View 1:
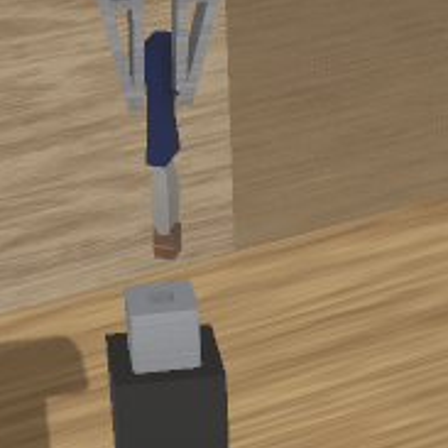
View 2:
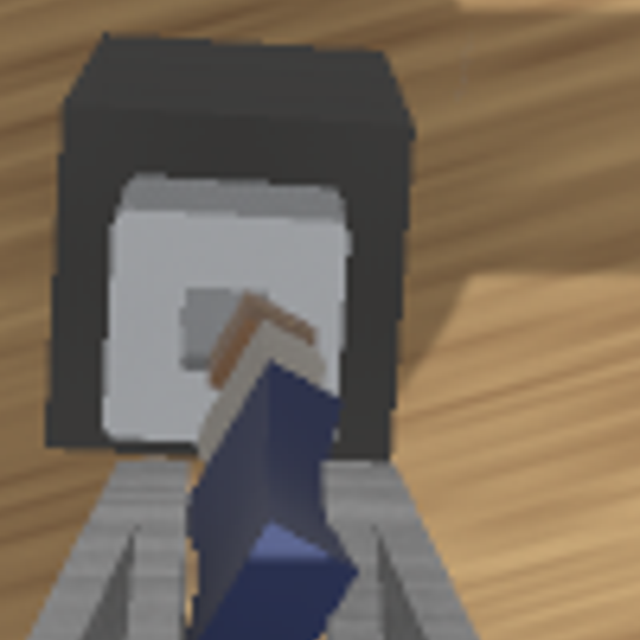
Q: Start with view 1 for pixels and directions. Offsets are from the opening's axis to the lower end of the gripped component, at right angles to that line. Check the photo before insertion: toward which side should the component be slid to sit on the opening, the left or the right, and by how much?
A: The left, 2.5 mm
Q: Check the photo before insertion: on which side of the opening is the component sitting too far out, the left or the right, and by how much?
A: The right, 2.5 mm
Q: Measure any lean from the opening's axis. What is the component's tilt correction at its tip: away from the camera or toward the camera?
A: The tip needs 3° toward the camera.
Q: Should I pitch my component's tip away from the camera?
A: No.
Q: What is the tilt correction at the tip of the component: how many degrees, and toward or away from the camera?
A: 3° toward the camera
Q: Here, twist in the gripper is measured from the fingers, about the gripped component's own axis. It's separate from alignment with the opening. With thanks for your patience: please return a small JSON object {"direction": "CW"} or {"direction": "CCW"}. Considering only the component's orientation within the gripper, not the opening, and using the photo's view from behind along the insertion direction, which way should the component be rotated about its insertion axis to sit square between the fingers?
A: {"direction": "CCW"}
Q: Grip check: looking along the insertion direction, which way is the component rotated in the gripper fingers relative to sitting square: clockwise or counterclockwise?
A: Clockwise
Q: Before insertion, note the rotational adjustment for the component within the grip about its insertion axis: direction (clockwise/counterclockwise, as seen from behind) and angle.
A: Counterclockwise, 29°
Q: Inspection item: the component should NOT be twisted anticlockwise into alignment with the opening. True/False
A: False
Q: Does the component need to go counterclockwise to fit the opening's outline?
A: Yes
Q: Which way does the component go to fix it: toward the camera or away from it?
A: Toward the camera, 2.0 mm.
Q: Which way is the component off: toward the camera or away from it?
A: Away from the camera, 2.0 mm.
